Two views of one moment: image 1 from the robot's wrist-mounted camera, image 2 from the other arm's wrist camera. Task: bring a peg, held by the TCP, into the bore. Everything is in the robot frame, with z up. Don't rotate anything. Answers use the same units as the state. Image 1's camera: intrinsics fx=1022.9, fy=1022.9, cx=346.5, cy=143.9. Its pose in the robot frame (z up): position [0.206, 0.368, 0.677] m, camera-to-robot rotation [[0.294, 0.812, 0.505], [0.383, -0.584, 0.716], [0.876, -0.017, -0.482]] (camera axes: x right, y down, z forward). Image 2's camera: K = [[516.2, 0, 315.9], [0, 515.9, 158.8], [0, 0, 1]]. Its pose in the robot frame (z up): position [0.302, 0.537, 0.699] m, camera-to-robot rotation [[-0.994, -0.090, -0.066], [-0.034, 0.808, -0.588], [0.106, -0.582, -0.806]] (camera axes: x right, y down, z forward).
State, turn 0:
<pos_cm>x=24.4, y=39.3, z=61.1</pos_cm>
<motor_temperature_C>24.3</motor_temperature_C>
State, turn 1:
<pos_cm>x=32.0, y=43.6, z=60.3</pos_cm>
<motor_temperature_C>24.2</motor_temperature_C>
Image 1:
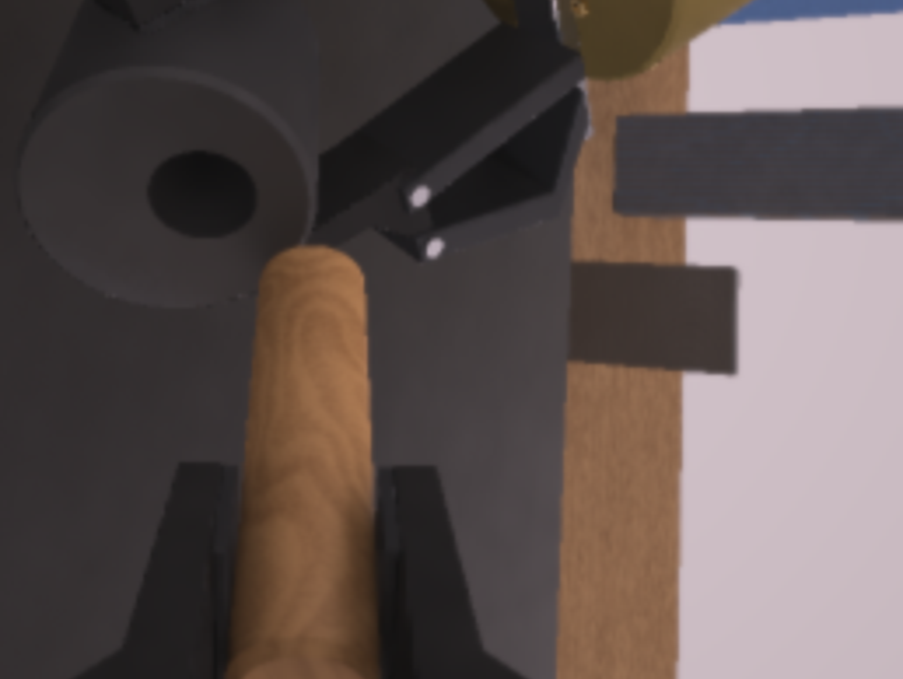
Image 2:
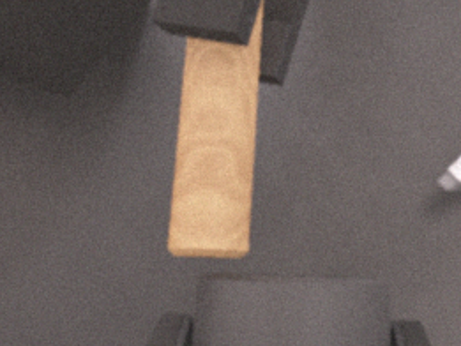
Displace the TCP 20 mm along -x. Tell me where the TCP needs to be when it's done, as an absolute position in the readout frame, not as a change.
x=30.0, y=43.6, z=60.3

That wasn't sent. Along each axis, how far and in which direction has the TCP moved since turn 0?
x=7.6, y=4.3, z=-0.8
